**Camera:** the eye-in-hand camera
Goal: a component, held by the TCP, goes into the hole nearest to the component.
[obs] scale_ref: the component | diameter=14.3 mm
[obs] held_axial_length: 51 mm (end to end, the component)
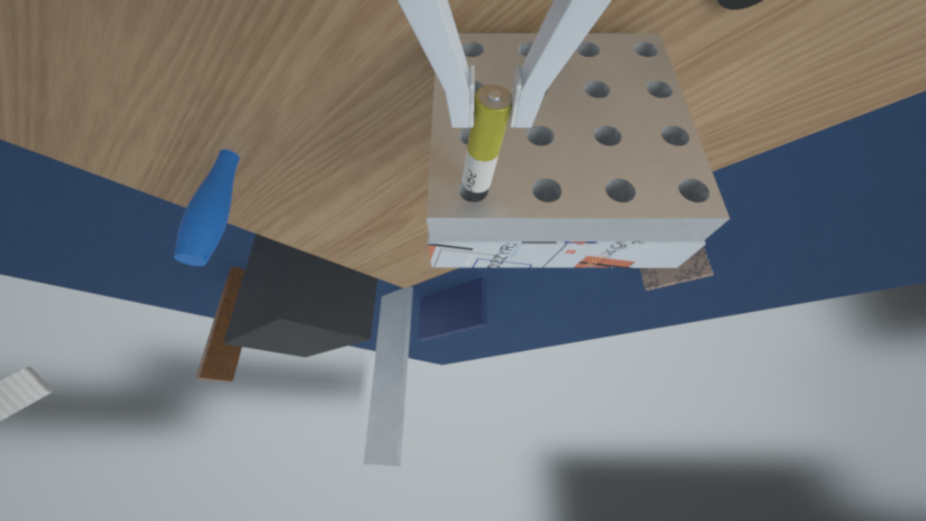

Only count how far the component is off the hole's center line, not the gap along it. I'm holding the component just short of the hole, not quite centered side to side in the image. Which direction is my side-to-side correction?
Leftward.
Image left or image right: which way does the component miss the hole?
Image right
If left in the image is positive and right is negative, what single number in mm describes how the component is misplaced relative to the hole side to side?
-1.2 mm
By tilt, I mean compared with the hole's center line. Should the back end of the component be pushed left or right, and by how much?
Left, 6.2°
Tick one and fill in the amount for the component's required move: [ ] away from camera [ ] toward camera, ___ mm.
Away from camera, 2.6 mm
